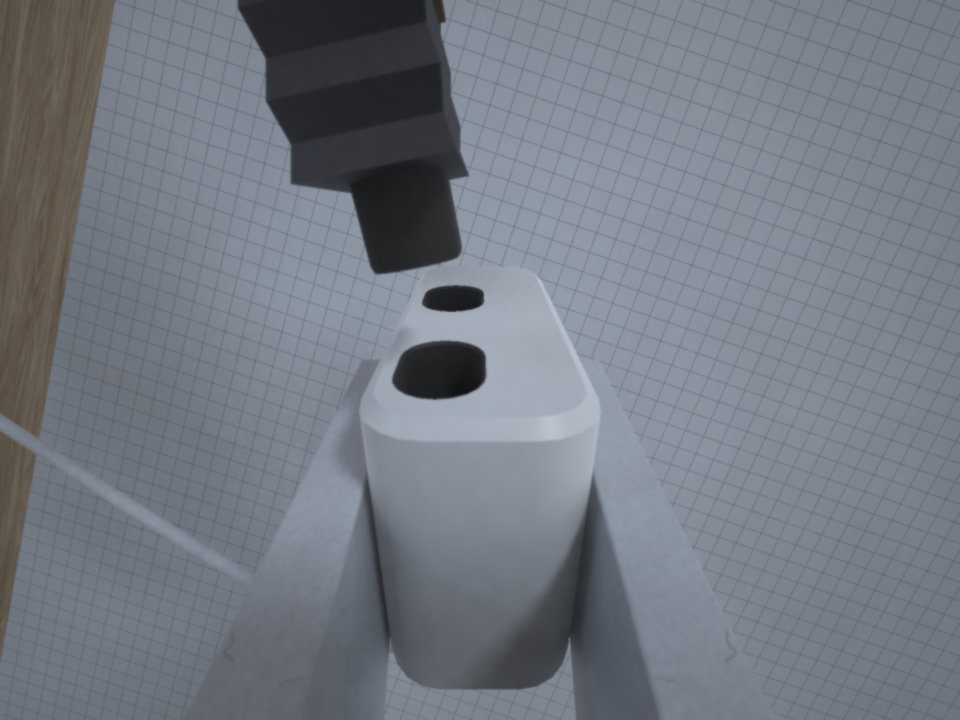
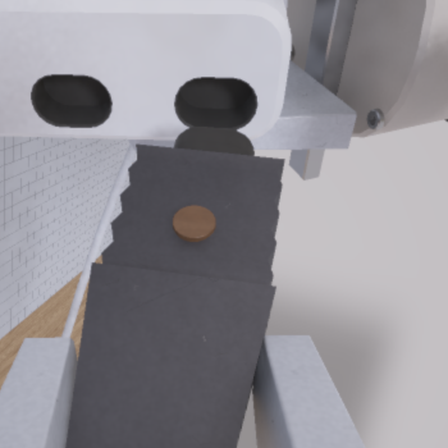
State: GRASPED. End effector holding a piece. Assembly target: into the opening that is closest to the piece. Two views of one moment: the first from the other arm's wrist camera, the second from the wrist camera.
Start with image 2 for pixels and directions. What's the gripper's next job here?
Tilt the piece's rear end 7.1 deg to the right and 10.3 deg nearer to the camera, pivoting on its tip. Move the piece 1.9 mm nearer to the camera. Then slide it straight in.
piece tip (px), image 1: (420, 262)
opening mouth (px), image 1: (441, 366)
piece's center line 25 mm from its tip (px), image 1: (365, 14)
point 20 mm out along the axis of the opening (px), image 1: (434, 207)
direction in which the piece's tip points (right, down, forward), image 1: [0.18, 0.93, 0.31]
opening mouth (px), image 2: (215, 105)
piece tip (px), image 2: (214, 147)
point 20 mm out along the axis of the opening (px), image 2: (214, 156)
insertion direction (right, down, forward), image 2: [0.07, -0.72, 0.69]
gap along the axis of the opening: 13.8 mm
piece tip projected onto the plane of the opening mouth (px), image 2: (215, 113)
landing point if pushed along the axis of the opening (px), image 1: (426, 366)
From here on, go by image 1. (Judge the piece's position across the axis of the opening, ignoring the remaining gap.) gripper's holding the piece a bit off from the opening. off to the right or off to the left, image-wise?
to the left
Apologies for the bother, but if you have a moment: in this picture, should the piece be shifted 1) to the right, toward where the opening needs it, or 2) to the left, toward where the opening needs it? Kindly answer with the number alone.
1
